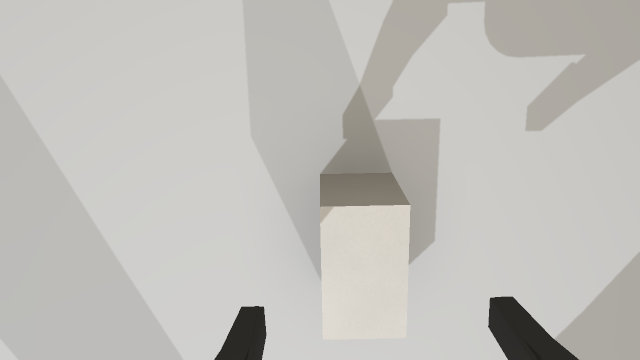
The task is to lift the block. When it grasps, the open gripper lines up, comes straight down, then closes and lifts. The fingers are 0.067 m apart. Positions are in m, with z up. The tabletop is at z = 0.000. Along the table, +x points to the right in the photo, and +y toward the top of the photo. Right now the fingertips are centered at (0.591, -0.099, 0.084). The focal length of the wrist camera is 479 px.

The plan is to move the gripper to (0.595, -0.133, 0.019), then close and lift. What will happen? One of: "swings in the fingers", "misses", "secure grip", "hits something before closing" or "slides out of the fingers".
secure grip
